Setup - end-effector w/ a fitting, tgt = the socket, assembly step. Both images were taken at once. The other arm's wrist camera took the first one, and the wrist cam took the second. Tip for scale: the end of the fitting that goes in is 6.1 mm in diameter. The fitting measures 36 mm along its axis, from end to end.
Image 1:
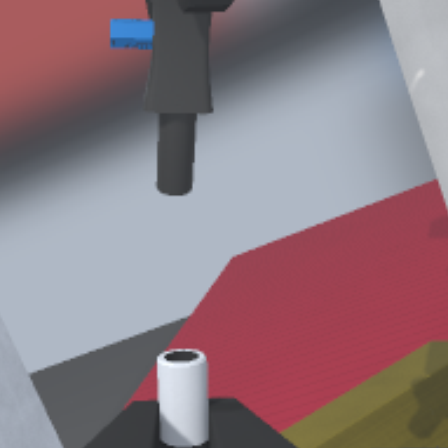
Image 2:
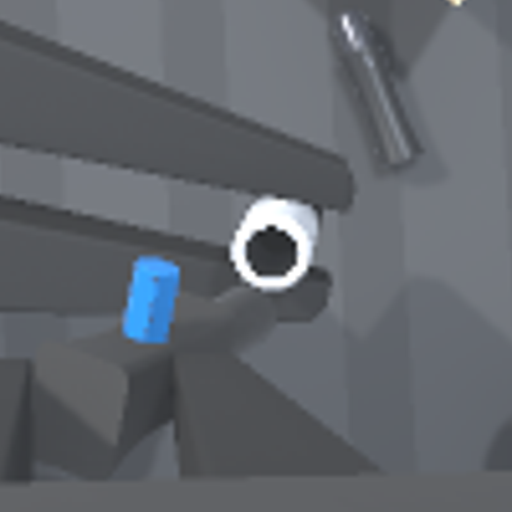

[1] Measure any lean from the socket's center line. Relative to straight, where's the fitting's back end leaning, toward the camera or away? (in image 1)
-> It's leaning toward the camera.

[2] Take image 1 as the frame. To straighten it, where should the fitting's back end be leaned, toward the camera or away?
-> It should be leaned away from the camera.

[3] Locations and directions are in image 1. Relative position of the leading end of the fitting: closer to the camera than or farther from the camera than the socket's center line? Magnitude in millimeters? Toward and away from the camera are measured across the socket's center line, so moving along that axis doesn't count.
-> Farther, 0.1 mm

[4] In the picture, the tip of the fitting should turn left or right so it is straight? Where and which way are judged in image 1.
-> right

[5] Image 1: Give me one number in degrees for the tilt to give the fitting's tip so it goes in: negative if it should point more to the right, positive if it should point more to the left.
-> -4°

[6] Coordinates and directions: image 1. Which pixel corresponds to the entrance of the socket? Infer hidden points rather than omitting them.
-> (181, 356)

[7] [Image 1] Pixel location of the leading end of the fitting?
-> (174, 188)

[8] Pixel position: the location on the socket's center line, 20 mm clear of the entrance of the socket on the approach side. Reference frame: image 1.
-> (177, 245)

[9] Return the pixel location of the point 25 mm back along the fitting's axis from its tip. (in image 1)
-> (181, 35)

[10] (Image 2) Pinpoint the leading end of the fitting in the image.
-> (249, 314)

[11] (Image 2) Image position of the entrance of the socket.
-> (271, 252)

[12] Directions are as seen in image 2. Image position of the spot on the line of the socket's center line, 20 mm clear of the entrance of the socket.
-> (256, 292)

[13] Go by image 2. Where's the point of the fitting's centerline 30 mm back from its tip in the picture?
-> (109, 392)

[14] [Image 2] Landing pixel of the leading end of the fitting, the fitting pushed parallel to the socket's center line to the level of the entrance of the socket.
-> (272, 252)

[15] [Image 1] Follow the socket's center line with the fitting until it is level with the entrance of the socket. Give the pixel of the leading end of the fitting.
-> (181, 356)
